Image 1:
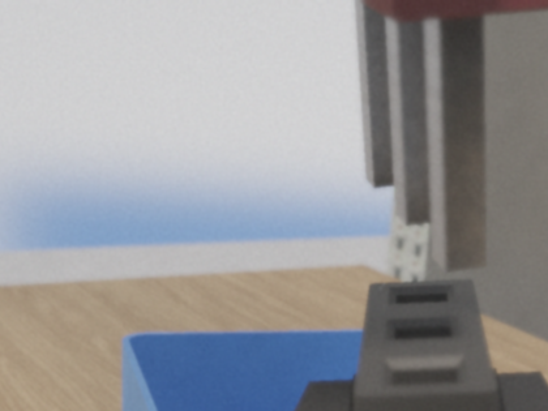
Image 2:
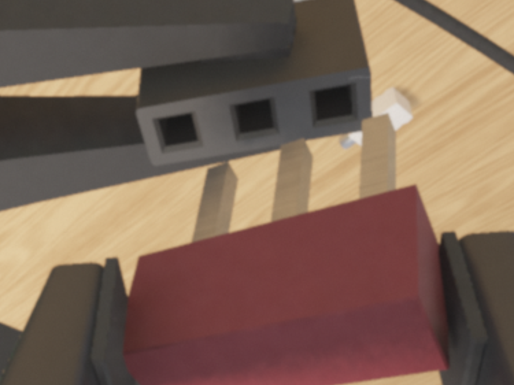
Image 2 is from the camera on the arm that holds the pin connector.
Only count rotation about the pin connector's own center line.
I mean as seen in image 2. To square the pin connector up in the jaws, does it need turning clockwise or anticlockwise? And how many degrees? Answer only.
clockwise, 21°
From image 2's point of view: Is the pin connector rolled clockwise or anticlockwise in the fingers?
anticlockwise
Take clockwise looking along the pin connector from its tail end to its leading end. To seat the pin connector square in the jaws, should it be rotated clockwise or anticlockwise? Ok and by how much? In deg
clockwise, 21°
